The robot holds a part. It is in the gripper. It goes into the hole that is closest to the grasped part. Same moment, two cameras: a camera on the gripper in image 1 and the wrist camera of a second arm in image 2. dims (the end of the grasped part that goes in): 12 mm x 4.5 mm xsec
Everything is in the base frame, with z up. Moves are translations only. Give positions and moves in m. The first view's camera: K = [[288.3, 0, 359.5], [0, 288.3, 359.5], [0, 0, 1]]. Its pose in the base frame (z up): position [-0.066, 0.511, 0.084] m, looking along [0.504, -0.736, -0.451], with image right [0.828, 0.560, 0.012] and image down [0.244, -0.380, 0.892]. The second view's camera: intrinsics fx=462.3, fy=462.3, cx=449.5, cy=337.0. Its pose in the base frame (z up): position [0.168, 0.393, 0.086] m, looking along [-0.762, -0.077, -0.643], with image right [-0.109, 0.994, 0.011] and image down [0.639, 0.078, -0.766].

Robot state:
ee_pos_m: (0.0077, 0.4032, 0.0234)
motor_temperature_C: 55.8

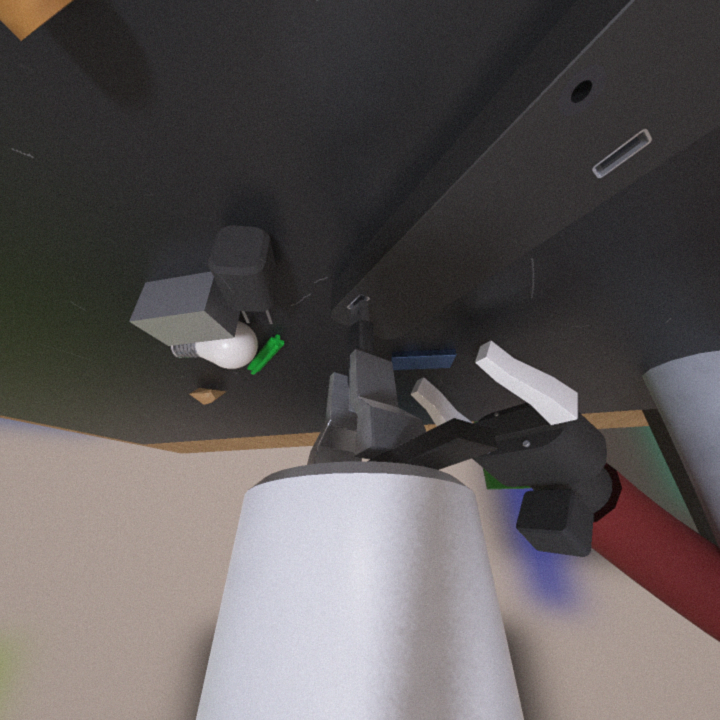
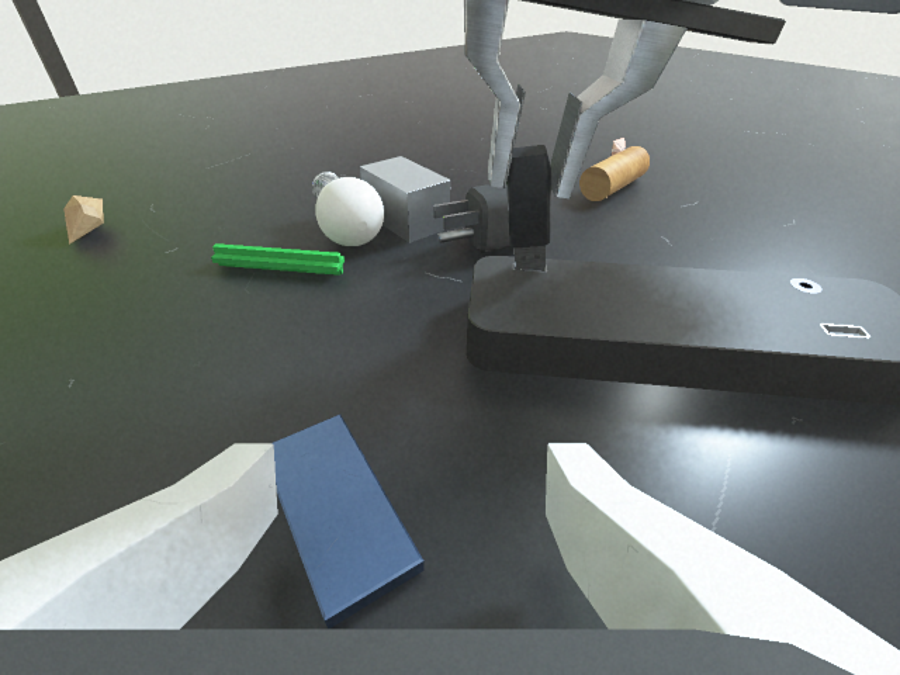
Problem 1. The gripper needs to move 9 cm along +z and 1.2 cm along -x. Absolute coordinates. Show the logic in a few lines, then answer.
Now at (0.0077, 0.4032, 0.0234)
Move by (-0.0120, 0.0000, 0.0900)
x: 0.0077 - 0.0120 = -0.0043
y: 0.4032 + 0.0000 = 0.4032
z: 0.0234 + 0.0900 = 0.1134
=> (-0.0043, 0.4032, 0.1134)
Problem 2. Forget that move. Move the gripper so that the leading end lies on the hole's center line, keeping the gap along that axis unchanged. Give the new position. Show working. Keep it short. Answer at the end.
Now at (0.0077, 0.4032, 0.0234)
Move by (-0.0007, 0.0001, 0.0000)
x: 0.0077 - 0.0007 = 0.0070
y: 0.4032 + 0.0001 = 0.4033
z: 0.0234 + 0.0000 = 0.0234
=> (0.0070, 0.4033, 0.0234)
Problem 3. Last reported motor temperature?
55.8 C
